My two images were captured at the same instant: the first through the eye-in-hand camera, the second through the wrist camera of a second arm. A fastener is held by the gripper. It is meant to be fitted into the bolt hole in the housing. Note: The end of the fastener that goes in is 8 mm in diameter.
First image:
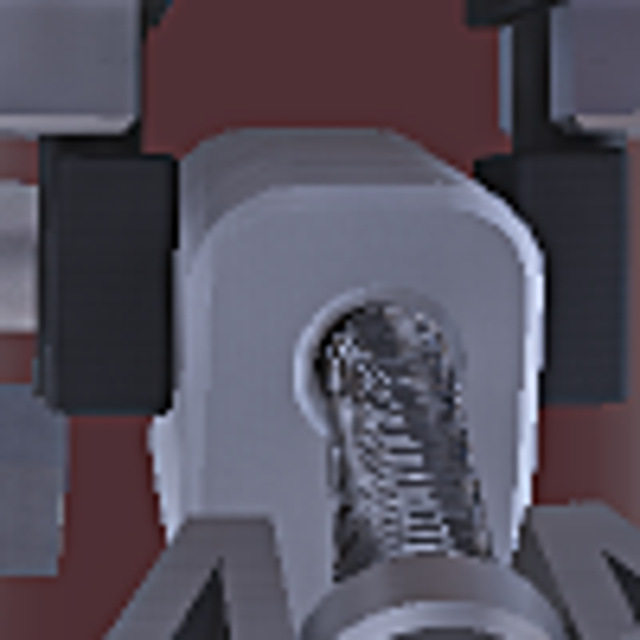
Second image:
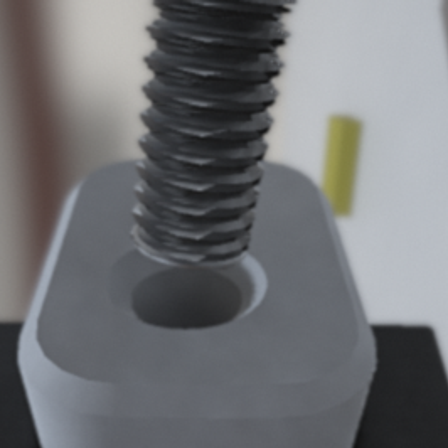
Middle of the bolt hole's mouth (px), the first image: (380, 369)
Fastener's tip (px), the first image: (386, 359)
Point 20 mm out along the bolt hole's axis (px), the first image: (440, 453)
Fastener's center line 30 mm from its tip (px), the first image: (412, 551)
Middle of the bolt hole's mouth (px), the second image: (186, 279)
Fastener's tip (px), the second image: (190, 245)
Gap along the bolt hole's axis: 4 mm
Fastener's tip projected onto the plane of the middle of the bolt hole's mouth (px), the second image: (190, 292)
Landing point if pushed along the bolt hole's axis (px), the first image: (377, 346)

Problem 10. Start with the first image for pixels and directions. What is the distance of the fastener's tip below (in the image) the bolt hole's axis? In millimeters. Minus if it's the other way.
-2

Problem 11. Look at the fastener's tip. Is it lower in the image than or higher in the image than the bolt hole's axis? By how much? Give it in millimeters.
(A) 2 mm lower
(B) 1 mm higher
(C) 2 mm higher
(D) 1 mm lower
C

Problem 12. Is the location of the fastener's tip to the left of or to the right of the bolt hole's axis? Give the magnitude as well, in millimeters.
0 mm

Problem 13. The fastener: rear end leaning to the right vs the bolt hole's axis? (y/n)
No

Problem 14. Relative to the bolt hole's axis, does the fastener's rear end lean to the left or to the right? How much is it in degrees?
Left, 7 degrees

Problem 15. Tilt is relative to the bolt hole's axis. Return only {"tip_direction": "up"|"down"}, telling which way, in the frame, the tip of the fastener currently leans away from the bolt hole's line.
{"tip_direction": "up"}
